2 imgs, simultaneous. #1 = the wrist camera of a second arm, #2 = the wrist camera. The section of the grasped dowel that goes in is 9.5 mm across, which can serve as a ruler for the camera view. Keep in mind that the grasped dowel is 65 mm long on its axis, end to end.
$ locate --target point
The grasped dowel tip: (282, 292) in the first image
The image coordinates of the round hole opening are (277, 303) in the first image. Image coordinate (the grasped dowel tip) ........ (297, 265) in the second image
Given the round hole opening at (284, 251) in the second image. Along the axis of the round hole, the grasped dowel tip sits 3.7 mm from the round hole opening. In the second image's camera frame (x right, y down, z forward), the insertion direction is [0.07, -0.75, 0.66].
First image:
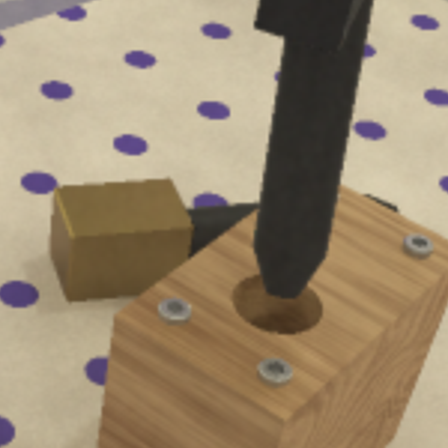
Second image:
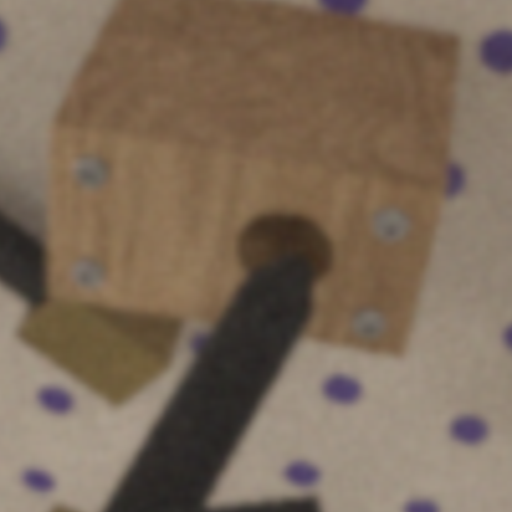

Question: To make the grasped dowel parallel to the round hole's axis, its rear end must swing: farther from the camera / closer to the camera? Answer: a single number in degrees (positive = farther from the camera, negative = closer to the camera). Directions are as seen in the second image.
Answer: -14

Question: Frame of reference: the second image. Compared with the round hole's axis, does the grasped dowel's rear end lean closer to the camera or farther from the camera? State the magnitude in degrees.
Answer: 14 degrees farther

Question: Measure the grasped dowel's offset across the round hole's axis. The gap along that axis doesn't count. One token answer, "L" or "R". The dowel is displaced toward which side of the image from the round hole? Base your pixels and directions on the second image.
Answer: R

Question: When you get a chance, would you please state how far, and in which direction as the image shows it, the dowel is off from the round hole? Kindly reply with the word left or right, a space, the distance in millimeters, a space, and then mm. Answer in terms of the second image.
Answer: right 2 mm

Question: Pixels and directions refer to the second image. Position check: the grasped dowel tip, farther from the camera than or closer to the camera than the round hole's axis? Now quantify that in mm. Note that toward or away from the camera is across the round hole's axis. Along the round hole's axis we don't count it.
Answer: 1 mm closer

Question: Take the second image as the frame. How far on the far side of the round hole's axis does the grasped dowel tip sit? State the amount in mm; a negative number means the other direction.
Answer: -1

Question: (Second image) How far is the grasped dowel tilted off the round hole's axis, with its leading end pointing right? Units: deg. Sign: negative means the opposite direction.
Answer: 15

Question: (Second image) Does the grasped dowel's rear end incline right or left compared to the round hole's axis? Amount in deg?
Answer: 15 degrees left
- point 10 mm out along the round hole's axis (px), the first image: (293, 242)
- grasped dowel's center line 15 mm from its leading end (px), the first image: (302, 176)
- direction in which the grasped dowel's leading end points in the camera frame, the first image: [-0.09, 0.87, 0.48]
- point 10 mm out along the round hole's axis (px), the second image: (272, 304)
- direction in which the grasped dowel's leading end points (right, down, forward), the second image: [0.37, -0.80, 0.47]
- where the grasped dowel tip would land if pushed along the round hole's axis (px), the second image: (301, 246)
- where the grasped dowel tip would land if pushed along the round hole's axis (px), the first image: (276, 314)

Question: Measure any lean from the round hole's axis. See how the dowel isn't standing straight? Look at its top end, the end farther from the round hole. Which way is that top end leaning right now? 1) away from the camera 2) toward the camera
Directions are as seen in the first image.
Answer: 1

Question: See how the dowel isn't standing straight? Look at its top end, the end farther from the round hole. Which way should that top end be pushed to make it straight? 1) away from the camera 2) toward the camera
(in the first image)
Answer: 2

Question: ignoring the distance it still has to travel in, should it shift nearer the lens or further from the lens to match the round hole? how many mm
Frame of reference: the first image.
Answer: further from the lens, 2 mm

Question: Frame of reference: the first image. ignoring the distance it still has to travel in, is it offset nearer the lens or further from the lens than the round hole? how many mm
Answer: nearer the lens, 2 mm
